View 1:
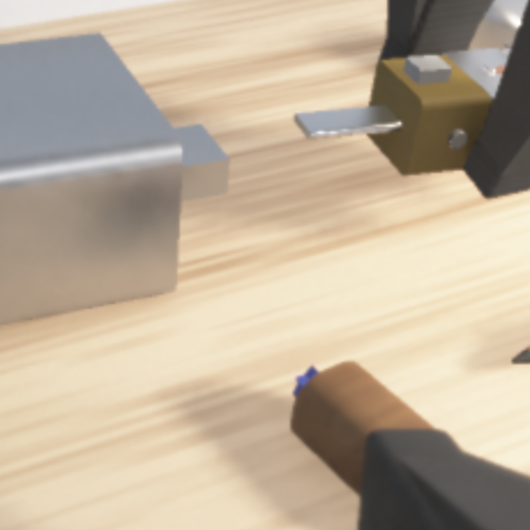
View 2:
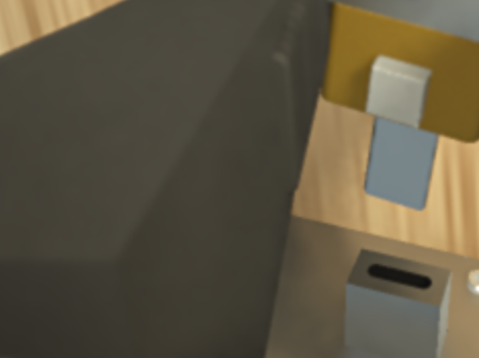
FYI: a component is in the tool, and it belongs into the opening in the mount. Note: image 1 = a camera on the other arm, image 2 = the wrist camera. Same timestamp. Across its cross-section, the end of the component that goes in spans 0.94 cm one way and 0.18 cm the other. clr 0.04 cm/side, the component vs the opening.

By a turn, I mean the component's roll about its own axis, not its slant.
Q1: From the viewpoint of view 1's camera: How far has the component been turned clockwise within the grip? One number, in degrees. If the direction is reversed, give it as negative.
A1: -15
